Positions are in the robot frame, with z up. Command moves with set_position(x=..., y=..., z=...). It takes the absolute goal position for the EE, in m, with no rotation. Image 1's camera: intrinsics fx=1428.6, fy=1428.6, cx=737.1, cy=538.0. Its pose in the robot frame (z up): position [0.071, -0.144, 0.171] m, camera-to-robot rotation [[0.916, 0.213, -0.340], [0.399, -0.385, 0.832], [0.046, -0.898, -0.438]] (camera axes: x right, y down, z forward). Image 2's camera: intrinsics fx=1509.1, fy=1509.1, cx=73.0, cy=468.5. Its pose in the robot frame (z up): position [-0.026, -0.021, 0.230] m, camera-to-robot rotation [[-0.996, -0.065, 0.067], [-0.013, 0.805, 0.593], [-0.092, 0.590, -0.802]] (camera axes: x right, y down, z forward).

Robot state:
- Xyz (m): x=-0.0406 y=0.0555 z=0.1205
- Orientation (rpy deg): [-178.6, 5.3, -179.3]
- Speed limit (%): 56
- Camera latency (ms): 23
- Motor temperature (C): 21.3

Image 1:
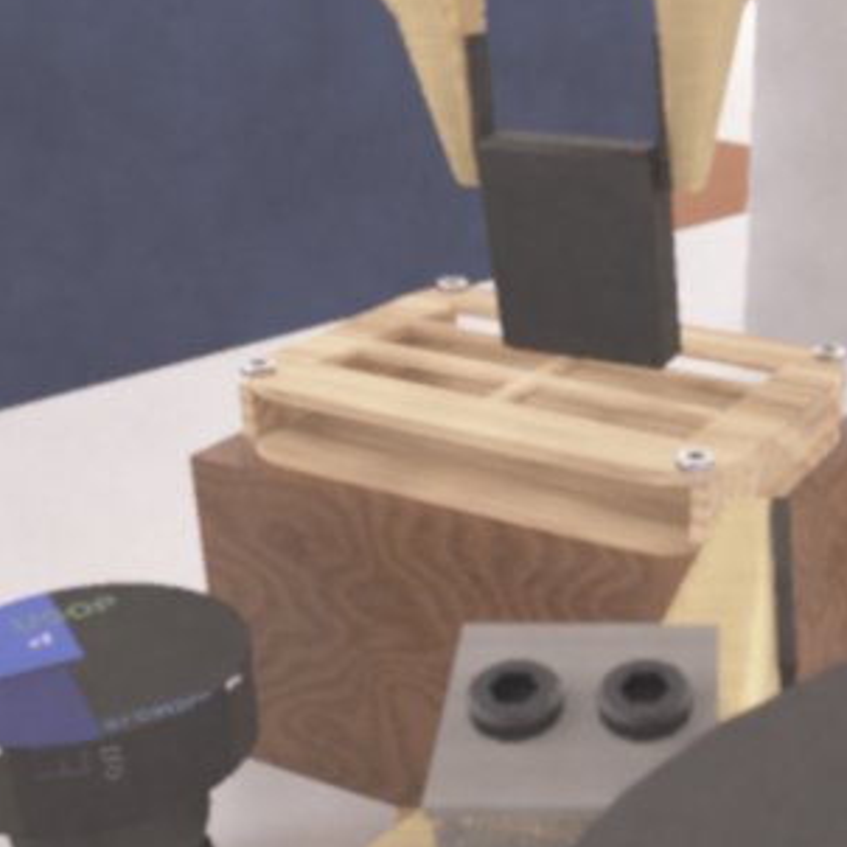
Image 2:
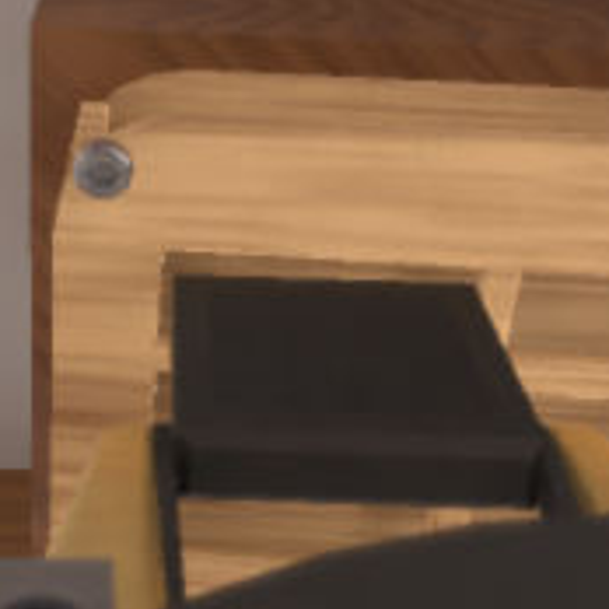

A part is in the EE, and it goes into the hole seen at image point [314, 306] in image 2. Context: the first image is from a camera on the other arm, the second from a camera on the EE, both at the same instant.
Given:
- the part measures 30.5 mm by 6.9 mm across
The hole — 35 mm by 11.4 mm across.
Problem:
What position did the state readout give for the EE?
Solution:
x=-0.0406 y=0.0555 z=0.1205
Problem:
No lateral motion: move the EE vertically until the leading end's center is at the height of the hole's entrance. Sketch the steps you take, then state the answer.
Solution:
Now at x=-0.0406 y=0.0555 z=0.1205
Move by x=0.0000 y=0.0000 z=-0.0121
x: -0.0406 + 0.0000 = -0.0406
y: 0.0555 + 0.0000 = 0.0555
z: 0.1205 - 0.0121 = 0.1084
Answer: set_position(x=-0.0406, y=0.0555, z=0.1084)
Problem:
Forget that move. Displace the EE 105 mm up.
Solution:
set_position(x=-0.0406, y=0.0555, z=0.2255)
